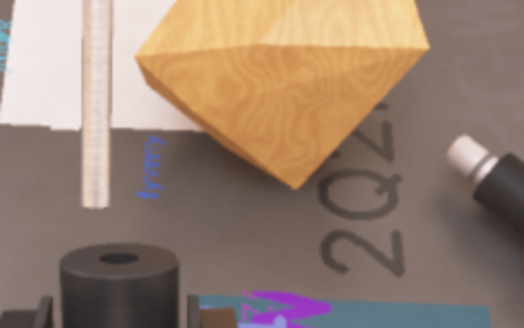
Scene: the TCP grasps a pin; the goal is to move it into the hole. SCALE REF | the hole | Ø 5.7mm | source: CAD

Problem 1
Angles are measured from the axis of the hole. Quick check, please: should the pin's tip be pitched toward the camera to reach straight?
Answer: No
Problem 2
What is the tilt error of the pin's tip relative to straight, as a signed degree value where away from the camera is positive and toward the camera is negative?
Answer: -4.1°
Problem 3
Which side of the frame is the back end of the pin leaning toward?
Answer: Right
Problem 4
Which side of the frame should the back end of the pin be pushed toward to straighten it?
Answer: Left
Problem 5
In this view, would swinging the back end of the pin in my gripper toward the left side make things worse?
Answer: No
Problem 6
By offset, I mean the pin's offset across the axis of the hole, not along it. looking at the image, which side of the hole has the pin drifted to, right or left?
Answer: left
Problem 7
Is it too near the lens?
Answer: No
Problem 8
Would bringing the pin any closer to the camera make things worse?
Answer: No
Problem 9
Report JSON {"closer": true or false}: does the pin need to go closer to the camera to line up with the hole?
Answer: {"closer": true}
